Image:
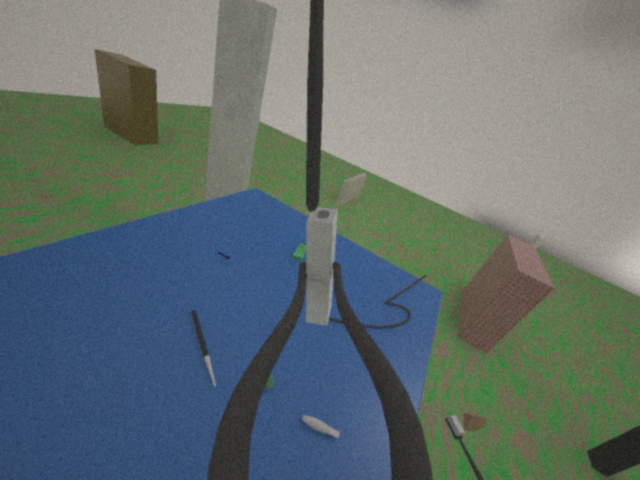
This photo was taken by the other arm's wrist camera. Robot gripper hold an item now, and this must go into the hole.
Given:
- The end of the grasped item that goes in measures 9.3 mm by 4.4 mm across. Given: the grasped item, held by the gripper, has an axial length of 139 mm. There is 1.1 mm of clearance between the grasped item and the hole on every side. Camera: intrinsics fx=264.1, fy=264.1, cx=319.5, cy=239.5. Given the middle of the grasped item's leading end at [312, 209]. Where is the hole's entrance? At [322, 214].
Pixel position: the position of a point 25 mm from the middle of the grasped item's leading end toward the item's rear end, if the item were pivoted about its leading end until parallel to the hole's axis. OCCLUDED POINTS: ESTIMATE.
[313, 160]

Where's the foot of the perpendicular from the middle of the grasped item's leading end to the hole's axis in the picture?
[323, 210]

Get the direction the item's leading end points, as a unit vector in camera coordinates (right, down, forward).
[-0.03, 0.89, 0.46]

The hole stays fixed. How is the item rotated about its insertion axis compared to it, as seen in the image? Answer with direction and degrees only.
clockwise 21 degrees

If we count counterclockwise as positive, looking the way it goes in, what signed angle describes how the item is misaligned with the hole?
-21°

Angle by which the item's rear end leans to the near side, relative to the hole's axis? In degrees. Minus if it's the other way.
-1

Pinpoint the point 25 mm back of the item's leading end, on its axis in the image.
[313, 160]

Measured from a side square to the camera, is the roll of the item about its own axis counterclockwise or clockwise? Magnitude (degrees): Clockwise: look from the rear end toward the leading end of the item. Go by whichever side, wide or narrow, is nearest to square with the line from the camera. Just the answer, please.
31° clockwise

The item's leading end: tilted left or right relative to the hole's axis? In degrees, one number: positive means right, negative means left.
0

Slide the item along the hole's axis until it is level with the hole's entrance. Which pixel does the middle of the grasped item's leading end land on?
[312, 213]

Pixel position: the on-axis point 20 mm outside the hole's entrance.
[324, 176]
